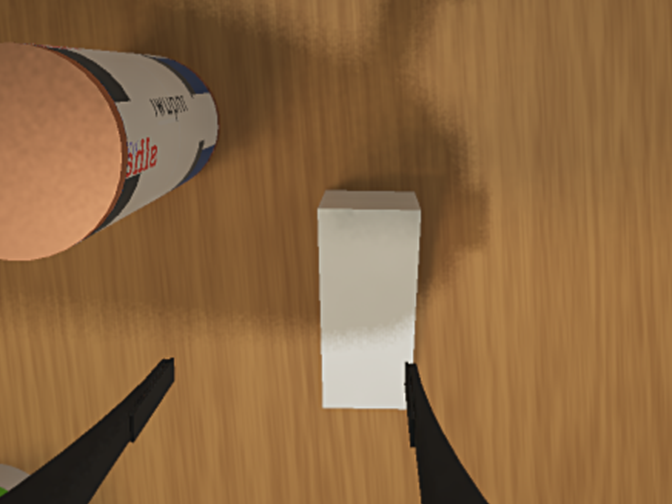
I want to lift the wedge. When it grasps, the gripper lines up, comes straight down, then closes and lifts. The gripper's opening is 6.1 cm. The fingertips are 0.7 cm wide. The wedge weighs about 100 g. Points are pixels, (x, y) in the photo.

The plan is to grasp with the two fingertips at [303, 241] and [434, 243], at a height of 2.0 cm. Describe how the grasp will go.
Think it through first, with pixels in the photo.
Way in: clear.
The fingers overlap it by 1.8 cm from their tips.
Width at the pads: 4.3 cm
Once gripped, the pads press on it head-on.
Weight: about 100 g
Center of mass: [368, 277], 1.9 cm horizontally from the middle of where it's gripped
The pads can hold that.
Answer: It's held firmly, and lifts cleanly.
